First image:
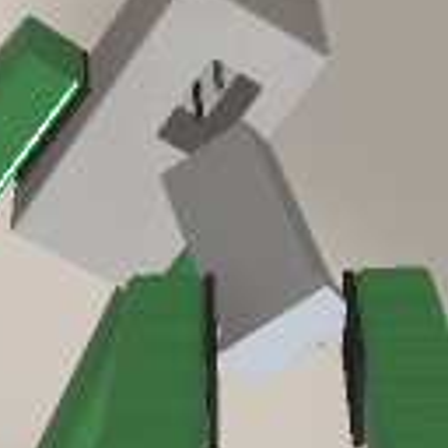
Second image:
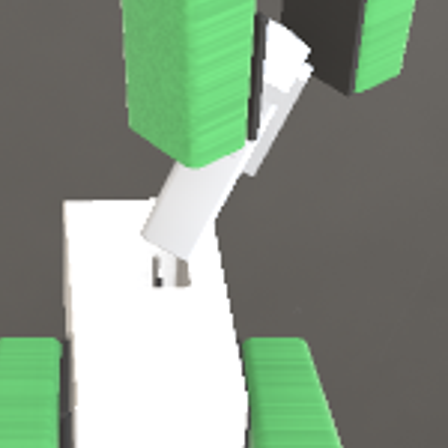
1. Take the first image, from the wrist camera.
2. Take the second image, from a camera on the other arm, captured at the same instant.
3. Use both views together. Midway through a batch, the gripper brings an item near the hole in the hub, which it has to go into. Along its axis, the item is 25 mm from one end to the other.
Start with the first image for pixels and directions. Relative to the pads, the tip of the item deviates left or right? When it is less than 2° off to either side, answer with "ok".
Left
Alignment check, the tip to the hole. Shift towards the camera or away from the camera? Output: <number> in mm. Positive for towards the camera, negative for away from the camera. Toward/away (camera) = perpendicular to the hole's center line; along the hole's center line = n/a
+2.8
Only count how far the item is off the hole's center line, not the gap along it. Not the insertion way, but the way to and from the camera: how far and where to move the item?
2.8 mm closer to the camera
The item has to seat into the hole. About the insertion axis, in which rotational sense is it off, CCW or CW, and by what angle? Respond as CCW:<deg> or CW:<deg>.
CW:23
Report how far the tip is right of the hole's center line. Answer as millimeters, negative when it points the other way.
+0.4
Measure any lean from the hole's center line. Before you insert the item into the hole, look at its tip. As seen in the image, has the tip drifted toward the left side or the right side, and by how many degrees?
The left side, 14 degrees
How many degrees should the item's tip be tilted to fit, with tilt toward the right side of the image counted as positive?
14°
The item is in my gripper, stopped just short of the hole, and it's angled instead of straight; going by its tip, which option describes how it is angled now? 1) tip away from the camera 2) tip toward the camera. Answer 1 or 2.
2
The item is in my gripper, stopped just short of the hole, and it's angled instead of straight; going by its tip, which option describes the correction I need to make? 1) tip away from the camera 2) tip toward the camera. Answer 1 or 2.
1
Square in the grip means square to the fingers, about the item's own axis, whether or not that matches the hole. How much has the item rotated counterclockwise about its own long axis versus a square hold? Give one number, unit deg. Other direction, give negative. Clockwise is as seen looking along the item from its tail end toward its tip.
+30
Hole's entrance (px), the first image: (209, 111)
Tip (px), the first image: (216, 161)
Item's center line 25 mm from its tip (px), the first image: (289, 334)
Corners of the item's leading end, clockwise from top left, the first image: (157, 174), (244, 116), (273, 148), (188, 204)
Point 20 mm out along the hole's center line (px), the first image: (215, 209)
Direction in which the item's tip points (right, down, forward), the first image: [-0.29, -0.72, 0.63]
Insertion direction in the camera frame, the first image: [-0.04, -0.56, 0.83]
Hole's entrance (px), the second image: (158, 258)
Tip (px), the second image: (177, 226)
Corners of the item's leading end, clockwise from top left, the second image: (166, 189), (216, 216), (189, 265), (137, 236)
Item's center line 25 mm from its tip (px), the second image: (270, 52)
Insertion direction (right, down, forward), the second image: [-0.01, 0.78, 0.63]
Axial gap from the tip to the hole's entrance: 6.0 mm
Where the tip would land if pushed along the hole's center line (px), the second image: (175, 267)
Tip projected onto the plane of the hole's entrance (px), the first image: (214, 133)
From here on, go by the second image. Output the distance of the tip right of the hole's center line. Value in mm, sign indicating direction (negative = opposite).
+2.2
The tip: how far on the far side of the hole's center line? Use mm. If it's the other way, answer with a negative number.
-1.8
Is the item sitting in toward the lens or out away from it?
in
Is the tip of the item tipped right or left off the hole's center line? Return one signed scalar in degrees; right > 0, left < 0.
-21
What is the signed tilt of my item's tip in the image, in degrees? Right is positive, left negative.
-21°
